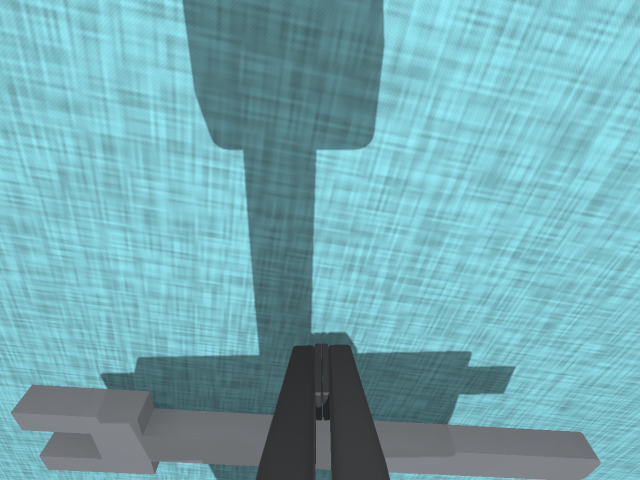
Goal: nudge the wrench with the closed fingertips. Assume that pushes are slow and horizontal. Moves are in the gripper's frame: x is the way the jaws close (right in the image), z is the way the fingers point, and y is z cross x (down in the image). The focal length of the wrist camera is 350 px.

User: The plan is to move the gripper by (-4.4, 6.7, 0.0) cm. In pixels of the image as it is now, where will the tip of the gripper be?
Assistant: (214, 469)

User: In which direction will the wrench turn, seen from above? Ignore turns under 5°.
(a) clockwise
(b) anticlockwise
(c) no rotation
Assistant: b
